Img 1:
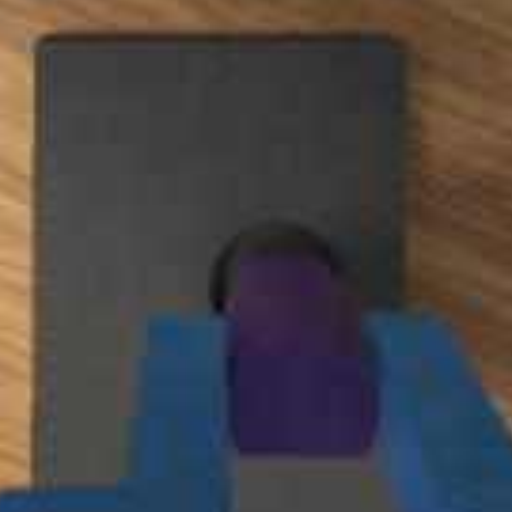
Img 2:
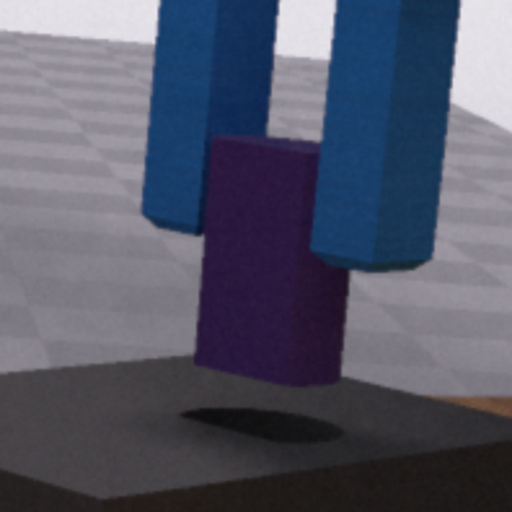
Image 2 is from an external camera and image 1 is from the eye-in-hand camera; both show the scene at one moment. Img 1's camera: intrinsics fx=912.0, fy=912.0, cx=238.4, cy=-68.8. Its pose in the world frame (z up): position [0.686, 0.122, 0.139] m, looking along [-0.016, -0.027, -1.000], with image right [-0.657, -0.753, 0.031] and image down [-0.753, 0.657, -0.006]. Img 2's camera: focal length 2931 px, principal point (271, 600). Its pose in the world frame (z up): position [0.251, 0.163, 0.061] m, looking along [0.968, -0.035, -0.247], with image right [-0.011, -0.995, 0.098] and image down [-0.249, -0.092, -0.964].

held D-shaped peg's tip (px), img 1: (286, 313)
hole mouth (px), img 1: (277, 288)
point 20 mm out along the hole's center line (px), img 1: (287, 342)
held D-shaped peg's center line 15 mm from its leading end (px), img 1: (293, 357)
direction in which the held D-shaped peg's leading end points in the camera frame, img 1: [-0.02, 0.01, 1.00]
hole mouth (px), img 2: (261, 424)
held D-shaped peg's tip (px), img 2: (266, 372)
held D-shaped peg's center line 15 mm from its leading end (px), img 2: (276, 259)
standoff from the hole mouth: 7.3 mm
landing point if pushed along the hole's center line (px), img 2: (261, 426)
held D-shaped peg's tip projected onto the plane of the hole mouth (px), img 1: (282, 295)
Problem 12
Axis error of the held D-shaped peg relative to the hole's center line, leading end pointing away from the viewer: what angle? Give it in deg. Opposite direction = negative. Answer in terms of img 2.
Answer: -1
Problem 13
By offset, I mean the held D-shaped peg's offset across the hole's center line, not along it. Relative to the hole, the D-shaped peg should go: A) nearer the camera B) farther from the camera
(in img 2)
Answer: B
